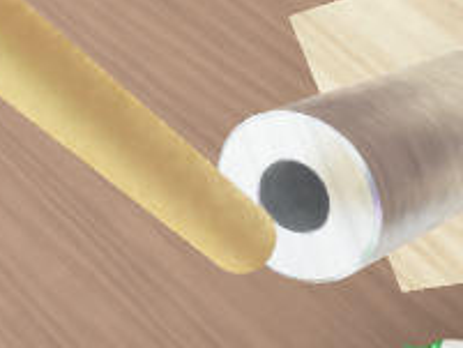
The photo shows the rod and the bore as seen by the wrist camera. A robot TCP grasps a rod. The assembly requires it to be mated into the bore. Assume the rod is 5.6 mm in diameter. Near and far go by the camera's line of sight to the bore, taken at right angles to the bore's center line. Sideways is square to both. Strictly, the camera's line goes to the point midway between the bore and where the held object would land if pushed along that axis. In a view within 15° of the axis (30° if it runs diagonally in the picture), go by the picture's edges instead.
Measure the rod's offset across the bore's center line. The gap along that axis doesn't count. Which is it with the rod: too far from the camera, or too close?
Too far from the camera, 0.8 mm.
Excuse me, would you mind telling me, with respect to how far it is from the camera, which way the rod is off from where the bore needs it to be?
Too far from the camera
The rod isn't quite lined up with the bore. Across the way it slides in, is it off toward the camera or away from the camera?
away
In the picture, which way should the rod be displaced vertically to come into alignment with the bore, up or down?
Up
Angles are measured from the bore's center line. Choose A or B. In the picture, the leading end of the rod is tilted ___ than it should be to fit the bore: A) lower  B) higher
A
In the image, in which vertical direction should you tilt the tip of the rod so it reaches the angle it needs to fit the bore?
Up
